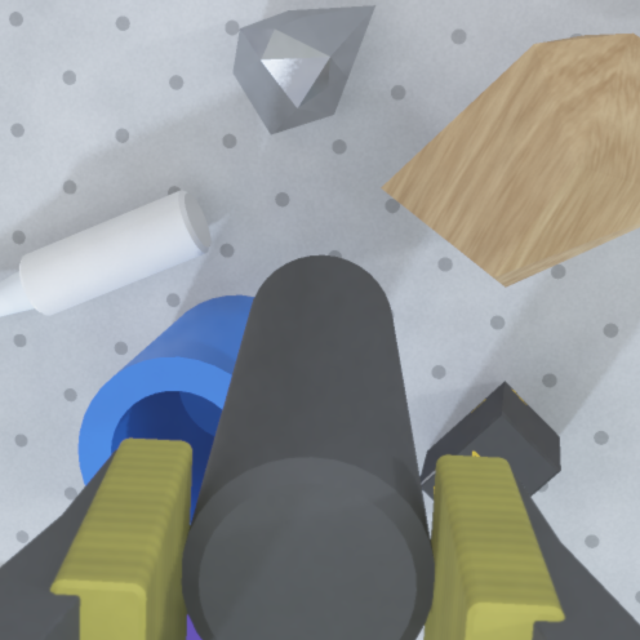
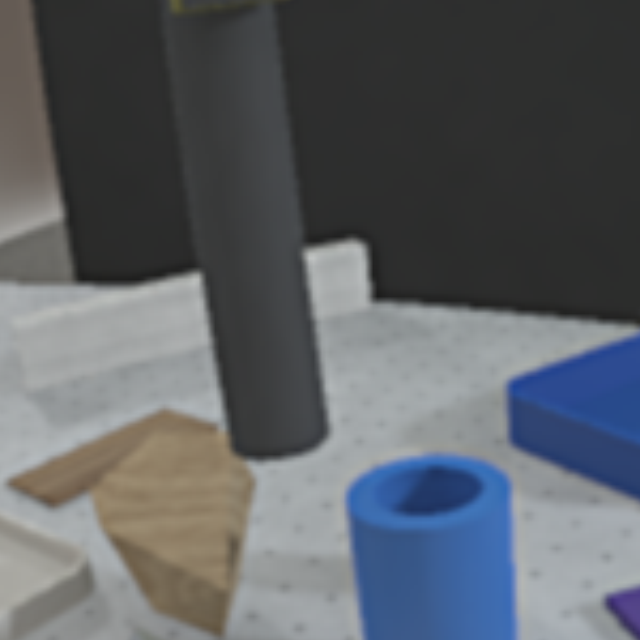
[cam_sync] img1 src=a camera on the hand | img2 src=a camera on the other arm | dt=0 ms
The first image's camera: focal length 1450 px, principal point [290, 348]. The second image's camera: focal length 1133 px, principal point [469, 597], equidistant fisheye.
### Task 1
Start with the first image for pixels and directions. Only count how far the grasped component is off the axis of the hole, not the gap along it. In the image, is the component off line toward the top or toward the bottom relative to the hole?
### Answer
Toward the top

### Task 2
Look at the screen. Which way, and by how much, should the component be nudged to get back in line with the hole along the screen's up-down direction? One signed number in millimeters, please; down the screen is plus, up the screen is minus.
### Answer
+28.6 mm

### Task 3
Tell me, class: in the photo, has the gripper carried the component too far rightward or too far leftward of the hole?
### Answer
It has carried it too far rightward.

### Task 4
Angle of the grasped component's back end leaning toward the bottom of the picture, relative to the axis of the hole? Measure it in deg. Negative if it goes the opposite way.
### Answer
+0.1

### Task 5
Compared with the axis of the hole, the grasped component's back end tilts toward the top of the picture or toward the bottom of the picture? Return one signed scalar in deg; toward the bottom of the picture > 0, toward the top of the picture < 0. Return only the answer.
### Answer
+0.1
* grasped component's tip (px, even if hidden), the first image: [320, 324]
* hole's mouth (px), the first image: [178, 457]
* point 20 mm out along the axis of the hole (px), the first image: [150, 492]
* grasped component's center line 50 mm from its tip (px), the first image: [316, 400]
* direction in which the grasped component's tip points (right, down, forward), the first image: [0.03, -0.24, 0.97]
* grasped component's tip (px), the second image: [281, 448]
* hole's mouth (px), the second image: [427, 489]
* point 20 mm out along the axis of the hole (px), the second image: [421, 411]
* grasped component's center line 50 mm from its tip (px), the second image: [250, 250]
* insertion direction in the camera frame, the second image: [0.06, 0.85, 0.53]
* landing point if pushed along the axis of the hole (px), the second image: [284, 469]
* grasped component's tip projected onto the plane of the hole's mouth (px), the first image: [325, 316]
